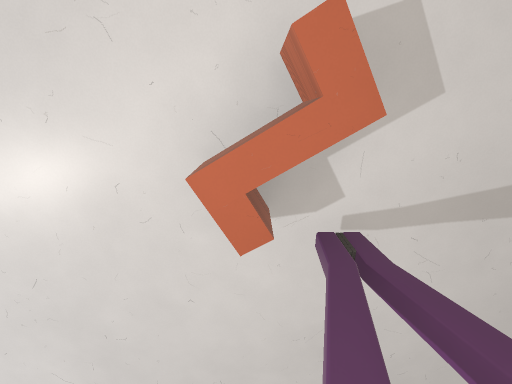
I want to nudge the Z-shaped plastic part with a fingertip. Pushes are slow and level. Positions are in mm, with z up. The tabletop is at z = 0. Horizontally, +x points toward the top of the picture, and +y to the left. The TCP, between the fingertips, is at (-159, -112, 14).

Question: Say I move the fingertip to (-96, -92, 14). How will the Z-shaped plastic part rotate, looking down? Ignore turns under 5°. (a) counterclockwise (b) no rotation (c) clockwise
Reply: a
